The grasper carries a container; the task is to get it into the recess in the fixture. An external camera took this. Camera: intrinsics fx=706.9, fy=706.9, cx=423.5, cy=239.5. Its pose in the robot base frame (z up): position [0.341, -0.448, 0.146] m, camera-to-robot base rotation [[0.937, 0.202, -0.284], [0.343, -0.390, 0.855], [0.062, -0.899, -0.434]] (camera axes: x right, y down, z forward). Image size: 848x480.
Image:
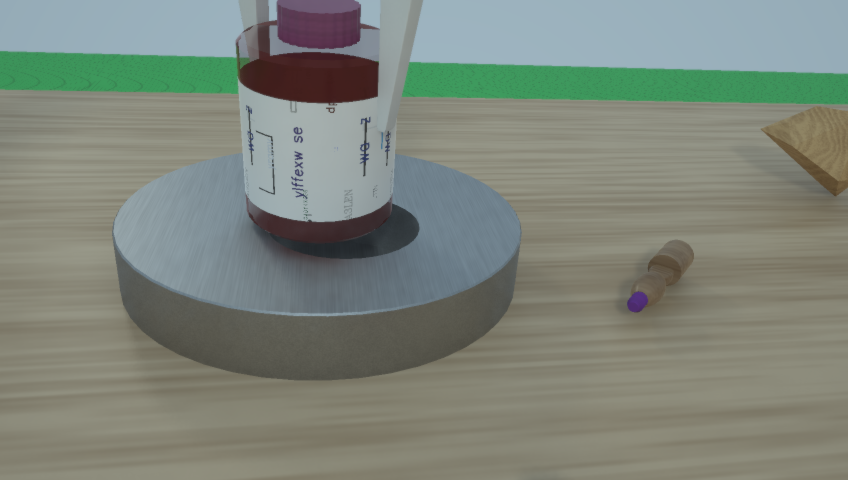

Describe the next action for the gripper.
Swing the container's rear end 5.1° further from the camera, pivoting on its lower end. Move the container 9.8 mm to the right and 9.4 mm nearer to the camera. Then push it straight in.

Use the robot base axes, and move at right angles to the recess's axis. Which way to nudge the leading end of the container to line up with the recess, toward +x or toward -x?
+x

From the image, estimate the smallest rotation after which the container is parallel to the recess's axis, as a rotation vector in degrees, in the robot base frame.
[-5, -2, 0]

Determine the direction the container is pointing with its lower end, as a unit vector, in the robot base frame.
[-0.04, 0.08, -1.00]

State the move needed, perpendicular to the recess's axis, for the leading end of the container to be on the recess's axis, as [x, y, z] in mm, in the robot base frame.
[13.0, -4.1, 0.0]

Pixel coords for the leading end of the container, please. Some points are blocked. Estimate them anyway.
(320, 208)

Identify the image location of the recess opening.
(344, 224)

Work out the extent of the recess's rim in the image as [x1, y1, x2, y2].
[267, 195, 419, 258]

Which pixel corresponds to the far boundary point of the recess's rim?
(343, 195)

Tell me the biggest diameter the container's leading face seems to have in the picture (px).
135

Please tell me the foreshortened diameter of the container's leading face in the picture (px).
64

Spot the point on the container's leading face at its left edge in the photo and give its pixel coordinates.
(252, 208)

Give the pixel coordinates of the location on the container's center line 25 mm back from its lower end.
(319, 152)

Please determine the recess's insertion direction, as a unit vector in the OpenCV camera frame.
[-0.06, 0.90, 0.43]

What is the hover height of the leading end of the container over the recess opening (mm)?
2.5

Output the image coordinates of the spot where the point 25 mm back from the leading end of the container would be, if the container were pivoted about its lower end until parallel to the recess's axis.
(320, 150)
